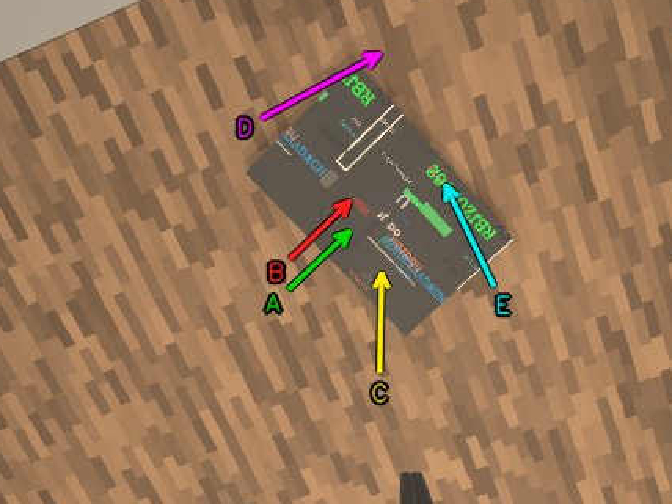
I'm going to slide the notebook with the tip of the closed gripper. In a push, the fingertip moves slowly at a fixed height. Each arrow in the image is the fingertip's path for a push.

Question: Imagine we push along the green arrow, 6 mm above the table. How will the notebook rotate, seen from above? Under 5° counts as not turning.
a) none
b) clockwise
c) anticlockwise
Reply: a
